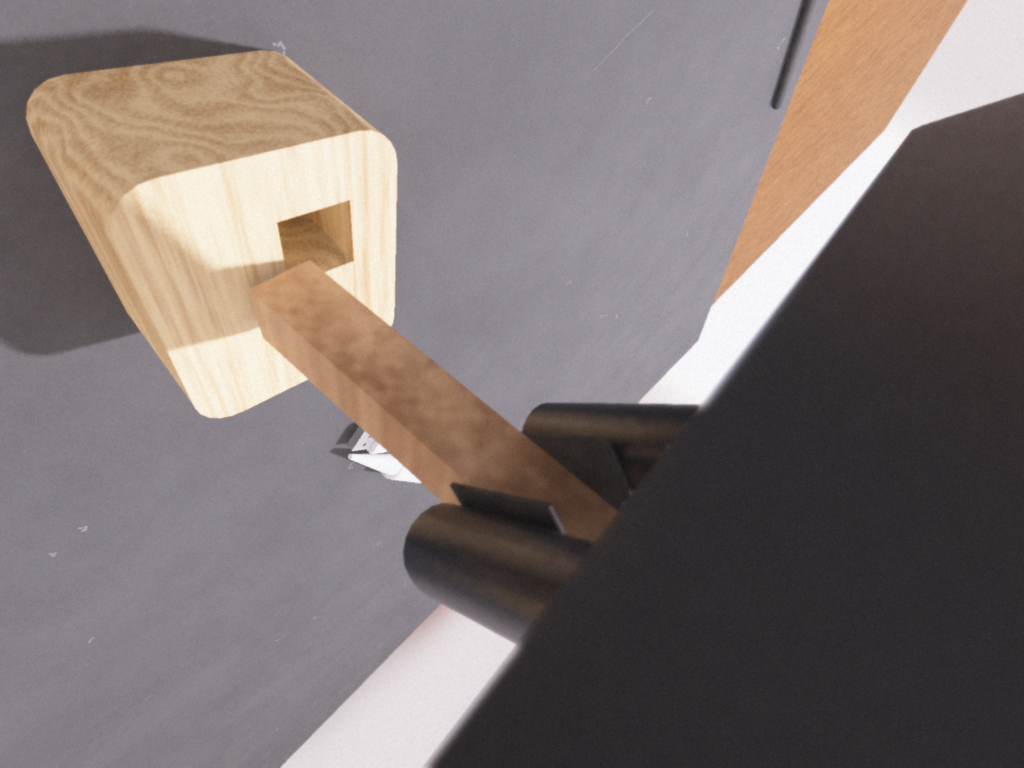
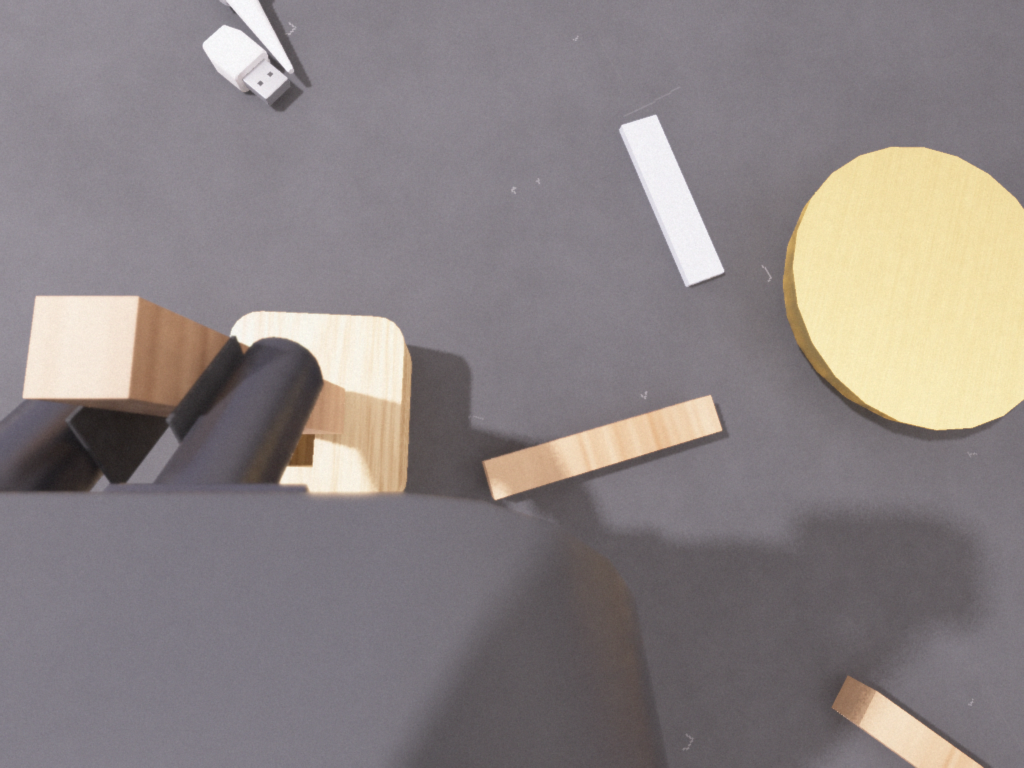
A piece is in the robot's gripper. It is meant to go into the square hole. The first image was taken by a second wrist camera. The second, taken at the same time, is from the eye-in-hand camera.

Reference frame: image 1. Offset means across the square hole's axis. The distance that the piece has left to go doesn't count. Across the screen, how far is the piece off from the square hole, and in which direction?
12.7 mm to the left
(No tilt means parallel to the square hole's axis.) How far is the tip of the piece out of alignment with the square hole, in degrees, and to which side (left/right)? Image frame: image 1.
6 degrees, left
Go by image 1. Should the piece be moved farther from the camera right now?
No
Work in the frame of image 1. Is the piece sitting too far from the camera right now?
Yes
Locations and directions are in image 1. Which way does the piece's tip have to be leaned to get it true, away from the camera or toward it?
Away
